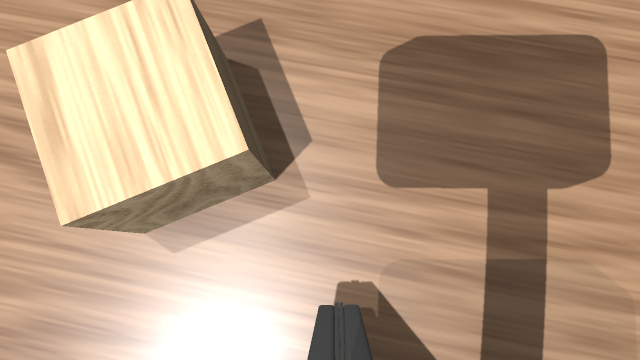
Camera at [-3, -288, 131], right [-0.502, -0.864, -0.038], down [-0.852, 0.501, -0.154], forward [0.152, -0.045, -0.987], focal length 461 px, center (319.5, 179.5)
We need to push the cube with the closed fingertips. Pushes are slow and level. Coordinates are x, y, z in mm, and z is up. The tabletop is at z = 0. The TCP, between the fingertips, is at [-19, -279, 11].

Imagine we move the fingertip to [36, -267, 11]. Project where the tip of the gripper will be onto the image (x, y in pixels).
[198, 164]

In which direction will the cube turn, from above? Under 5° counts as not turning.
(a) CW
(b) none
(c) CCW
b

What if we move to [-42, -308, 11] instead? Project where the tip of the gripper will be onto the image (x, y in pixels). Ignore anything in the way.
[489, 348]

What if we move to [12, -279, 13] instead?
[278, 218]
